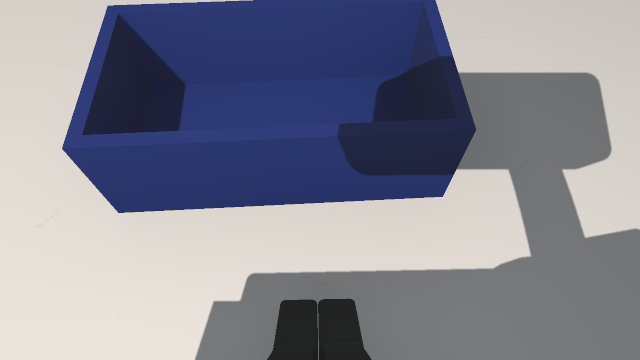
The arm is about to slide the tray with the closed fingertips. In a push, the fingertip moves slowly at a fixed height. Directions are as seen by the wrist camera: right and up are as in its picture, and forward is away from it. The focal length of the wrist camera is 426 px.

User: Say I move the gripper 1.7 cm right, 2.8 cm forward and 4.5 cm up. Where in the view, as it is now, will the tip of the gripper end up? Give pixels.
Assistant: [370, 152]

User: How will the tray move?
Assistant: It slides, and turns counterclockwise by about 15° (seen from above).

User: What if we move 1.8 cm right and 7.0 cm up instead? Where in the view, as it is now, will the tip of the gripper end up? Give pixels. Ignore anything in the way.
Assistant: [385, 52]
